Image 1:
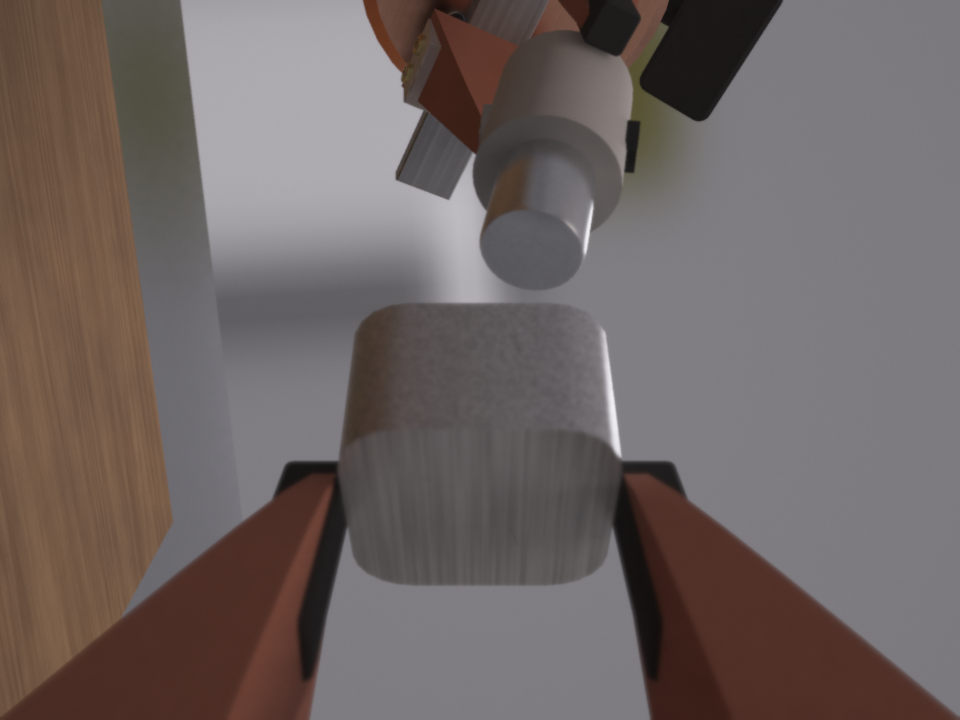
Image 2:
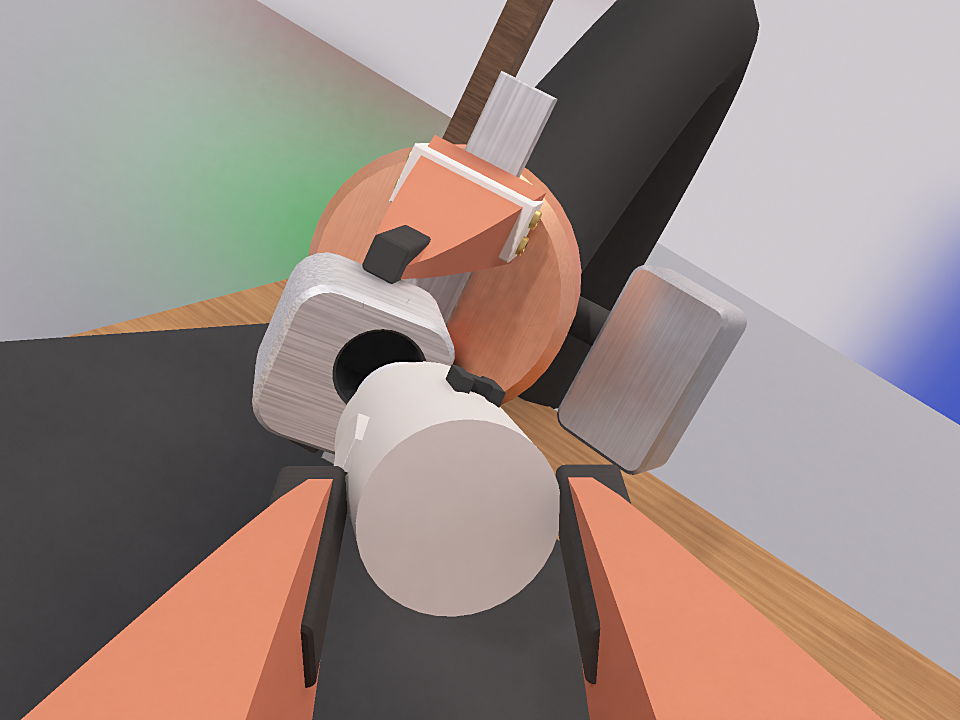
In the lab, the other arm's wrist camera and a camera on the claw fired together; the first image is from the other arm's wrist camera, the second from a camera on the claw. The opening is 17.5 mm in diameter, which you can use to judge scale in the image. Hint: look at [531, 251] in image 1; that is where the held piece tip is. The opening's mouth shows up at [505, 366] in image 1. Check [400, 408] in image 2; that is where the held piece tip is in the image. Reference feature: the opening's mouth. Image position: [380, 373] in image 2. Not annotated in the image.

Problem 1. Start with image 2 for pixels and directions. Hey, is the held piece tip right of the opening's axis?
yes

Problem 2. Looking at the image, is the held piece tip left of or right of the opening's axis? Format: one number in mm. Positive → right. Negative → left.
2

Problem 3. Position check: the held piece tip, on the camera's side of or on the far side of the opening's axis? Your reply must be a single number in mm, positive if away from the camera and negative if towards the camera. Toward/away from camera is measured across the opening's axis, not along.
-4

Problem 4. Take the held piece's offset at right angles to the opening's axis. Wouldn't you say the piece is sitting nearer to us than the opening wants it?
Yes

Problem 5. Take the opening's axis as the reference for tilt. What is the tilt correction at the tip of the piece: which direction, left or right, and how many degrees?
Right, 4.8°

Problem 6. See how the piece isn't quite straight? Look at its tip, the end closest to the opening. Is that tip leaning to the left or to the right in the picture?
Left

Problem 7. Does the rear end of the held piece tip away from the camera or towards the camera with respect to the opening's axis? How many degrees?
8.7° towards
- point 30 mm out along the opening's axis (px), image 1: [501, 230]
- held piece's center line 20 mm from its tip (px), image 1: [546, 179]
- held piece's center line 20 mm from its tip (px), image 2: [420, 445]
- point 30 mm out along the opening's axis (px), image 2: [394, 444]
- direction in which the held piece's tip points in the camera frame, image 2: [-0.23, -0.23, 0.95]
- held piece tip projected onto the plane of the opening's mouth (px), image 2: [388, 353]
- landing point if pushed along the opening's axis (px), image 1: [537, 367]
